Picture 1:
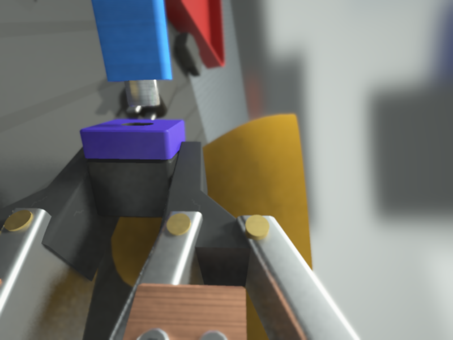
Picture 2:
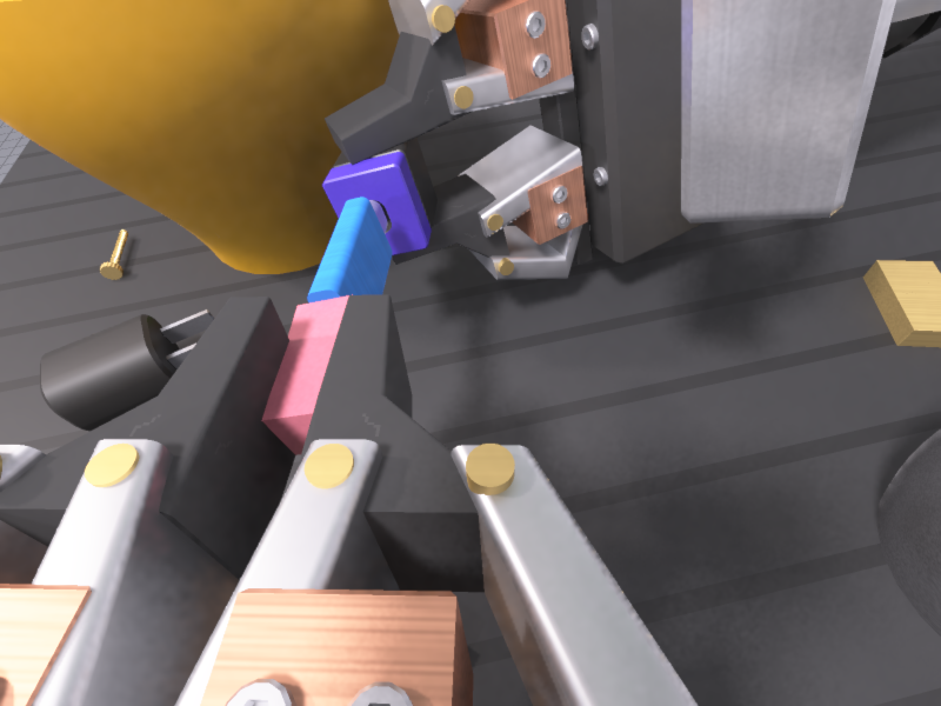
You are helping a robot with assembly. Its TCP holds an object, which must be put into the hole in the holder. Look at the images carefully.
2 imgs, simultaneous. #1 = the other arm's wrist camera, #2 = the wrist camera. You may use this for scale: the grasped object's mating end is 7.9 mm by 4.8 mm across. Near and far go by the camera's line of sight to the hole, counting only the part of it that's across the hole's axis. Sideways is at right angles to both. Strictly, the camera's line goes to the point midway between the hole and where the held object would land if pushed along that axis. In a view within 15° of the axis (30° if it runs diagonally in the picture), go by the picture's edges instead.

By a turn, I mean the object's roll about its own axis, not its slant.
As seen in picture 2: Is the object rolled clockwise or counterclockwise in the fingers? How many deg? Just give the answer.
counterclockwise, 12 degrees

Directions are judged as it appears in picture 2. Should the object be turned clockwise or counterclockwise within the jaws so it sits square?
clockwise

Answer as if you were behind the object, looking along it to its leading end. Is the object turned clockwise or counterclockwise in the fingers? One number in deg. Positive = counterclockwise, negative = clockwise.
12
